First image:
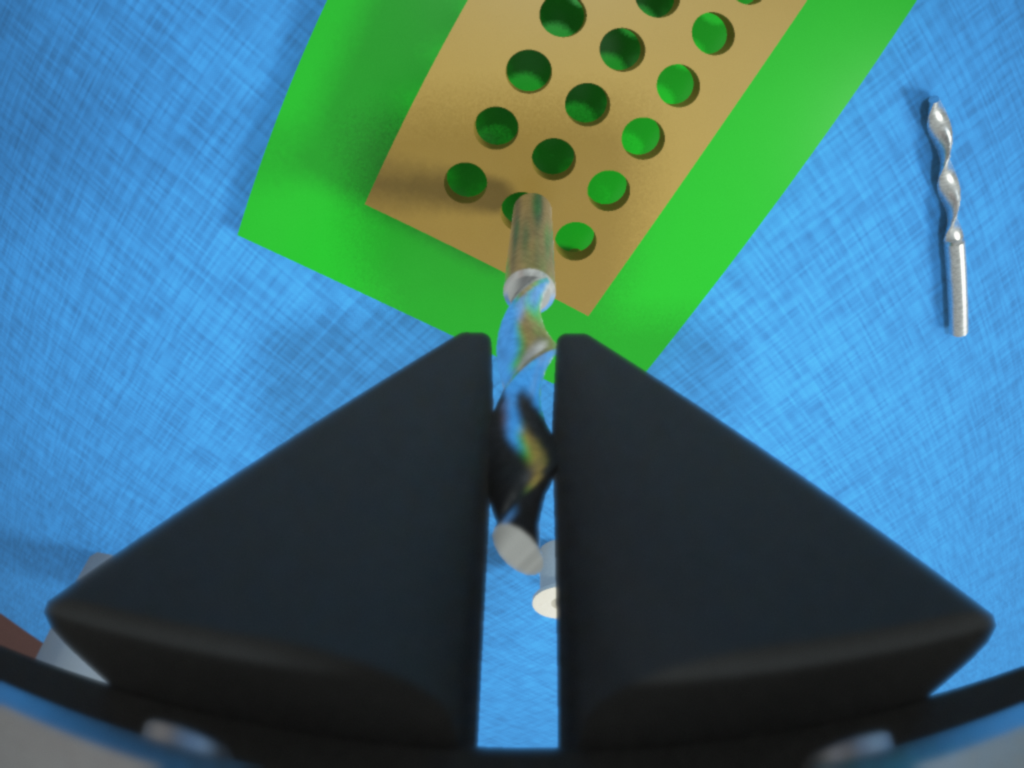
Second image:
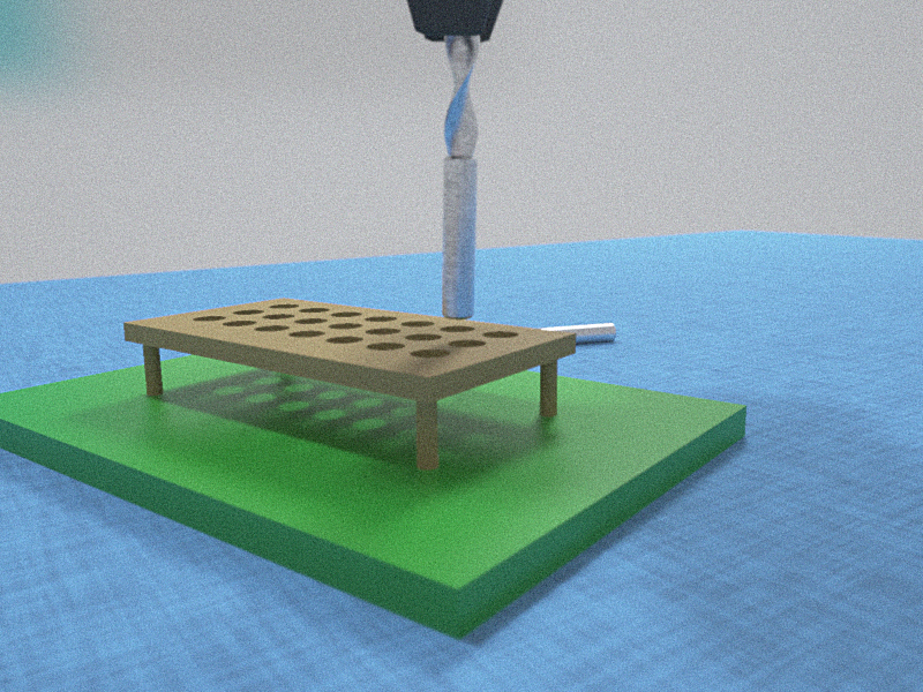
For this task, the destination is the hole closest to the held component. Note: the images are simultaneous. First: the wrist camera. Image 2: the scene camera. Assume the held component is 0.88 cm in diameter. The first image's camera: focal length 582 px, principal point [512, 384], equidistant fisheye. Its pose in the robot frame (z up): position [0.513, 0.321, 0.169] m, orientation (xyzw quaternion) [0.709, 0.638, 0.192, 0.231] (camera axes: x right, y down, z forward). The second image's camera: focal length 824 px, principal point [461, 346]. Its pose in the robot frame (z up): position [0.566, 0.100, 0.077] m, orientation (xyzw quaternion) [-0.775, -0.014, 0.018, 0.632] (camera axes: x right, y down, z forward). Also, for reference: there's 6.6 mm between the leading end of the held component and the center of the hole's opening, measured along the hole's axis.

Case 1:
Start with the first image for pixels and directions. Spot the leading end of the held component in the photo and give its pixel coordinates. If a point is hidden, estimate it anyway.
[532, 209]
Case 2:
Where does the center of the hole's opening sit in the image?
[521, 212]
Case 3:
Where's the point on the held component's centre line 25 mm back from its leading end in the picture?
[530, 252]
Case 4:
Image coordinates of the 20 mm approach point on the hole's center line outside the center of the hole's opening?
[521, 241]
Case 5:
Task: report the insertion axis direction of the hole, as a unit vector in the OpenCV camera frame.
[0.02, -0.57, 0.82]
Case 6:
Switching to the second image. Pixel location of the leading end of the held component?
[457, 317]
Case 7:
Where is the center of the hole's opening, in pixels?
[467, 343]
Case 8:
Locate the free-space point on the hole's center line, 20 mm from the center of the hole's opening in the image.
[466, 268]
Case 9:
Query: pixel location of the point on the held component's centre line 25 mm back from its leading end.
[459, 223]
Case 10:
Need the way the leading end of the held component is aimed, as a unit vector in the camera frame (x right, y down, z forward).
[-0.02, 0.97, 0.23]
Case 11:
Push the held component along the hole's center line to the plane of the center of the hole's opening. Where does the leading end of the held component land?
[458, 341]
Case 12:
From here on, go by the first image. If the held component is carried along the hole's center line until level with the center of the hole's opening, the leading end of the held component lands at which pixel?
[532, 201]
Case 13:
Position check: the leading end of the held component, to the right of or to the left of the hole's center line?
Right
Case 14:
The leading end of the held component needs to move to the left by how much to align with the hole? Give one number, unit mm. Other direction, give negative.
+2.6
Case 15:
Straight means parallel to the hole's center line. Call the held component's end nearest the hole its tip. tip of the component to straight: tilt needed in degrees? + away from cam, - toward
+2°
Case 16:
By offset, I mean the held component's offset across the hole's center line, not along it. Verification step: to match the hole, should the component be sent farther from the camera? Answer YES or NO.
YES
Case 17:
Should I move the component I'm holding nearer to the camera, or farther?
I should move it farther.
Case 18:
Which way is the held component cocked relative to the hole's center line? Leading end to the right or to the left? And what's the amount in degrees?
1° right
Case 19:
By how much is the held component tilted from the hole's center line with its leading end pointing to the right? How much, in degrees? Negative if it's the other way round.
+1
